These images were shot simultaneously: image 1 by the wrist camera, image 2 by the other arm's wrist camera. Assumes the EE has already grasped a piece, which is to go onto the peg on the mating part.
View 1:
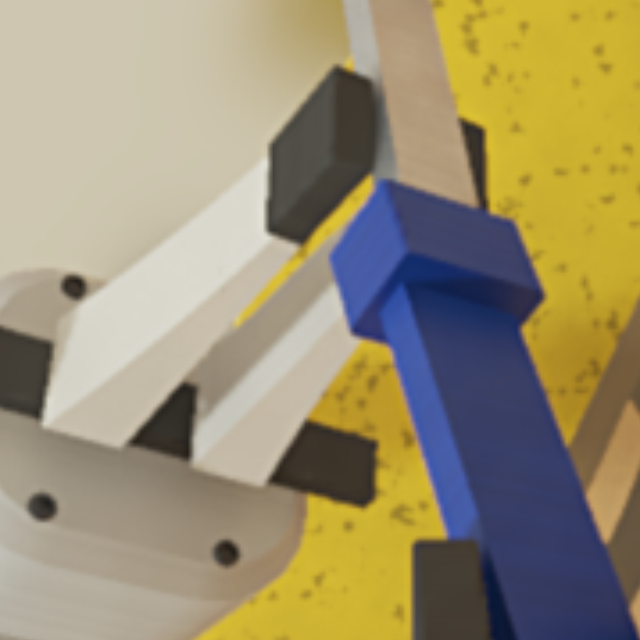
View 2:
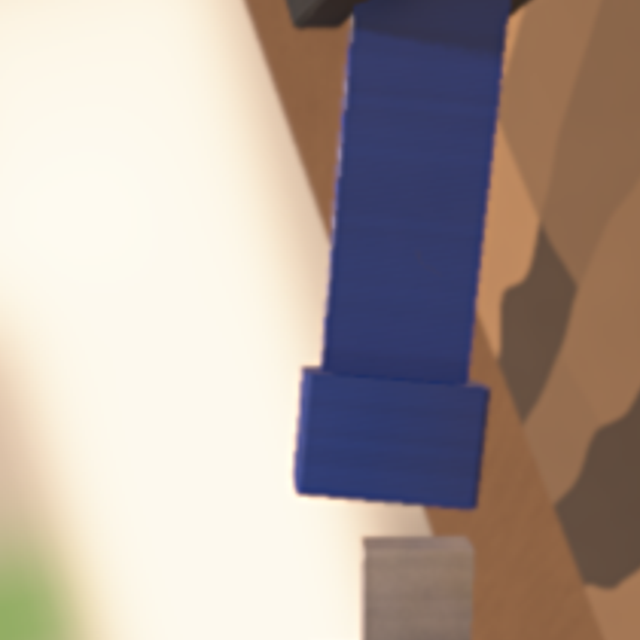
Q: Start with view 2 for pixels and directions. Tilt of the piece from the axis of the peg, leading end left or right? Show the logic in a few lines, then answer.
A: Leading end at (380, 493)
50 mm back along its center line: (427, 29)
If it were straight, that would be at (389, 22)
The difference has a component of 38.3 px right
At about 9.6 px/mm, that's 38.3 / 9.6 = 4.0 mm
Its rear end leans asin(4.0 / 50) = 5° that way, so its leading end points left
Answer: Left

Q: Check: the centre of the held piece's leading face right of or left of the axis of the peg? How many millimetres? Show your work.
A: Leading end at (380, 493), peg at (416, 543)
Gap along the axis ≈ 5.1 mm
Pushed straight on, it lands at (379, 537)
Its miss has a component of 36.8 px left
Scale that way ≈ 8.89 px/mm
Offset = 36.8 / 8.89 = 4.1 mm
Answer: Left, 4.1 mm

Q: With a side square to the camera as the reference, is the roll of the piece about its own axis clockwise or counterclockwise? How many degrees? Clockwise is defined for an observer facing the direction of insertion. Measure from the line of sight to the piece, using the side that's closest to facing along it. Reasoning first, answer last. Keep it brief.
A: Across its leading end, its midline runs from (292, 486) to (468, 500)
Square to the camera, that would run from (292, 485) to (469, 502)
So it's rolled about 6° counterclockwise
Answer: Counterclockwise, 6°

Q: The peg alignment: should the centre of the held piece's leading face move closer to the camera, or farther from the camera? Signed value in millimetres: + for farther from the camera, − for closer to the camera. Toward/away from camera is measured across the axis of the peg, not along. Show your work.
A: View 2: leading end at (380, 493), peg at (416, 543)
View 1: leading end at (422, 239), peg at (432, 235)
Let g be the gap along the axis, d the offset away from view 2's camera, and s the offset to the right in view 2
s ≈ -4.1 mm
In view 2 it looks 5.5 mm out along the axis: 0.97 g + 0.26 d = 5.5
In view 1 it looks -1.3 mm across the axis (right is positive): 0.73 d + 0.68 s = -1.3
Solving: g = 5.1 mm, d = 2.0 mm
Answer: -2.0

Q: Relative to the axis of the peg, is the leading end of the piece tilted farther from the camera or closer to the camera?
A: Closer

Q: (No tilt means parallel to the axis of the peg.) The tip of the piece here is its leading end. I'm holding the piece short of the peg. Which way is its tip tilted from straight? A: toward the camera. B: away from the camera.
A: A

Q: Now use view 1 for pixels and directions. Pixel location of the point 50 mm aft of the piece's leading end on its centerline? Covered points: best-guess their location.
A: (537, 569)

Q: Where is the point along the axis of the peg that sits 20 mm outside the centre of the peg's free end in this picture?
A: (454, 349)

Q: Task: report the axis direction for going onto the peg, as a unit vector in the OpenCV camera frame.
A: [-0.10, -0.73, 0.68]

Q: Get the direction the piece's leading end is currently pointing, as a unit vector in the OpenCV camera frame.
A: [-0.20, -0.71, 0.67]

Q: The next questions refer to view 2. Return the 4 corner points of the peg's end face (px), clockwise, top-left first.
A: (360, 536), (465, 536), (474, 549), (365, 550)

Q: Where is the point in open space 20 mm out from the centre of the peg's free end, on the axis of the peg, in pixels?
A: (420, 364)

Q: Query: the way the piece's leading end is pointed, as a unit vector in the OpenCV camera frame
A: [-0.08, 0.98, 0.18]

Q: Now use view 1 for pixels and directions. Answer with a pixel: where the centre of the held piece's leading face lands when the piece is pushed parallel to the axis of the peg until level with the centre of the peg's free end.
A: (417, 211)

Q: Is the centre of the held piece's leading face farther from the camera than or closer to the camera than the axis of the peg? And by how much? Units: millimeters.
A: Closer, 4.4 mm

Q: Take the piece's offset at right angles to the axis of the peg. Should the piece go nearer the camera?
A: No
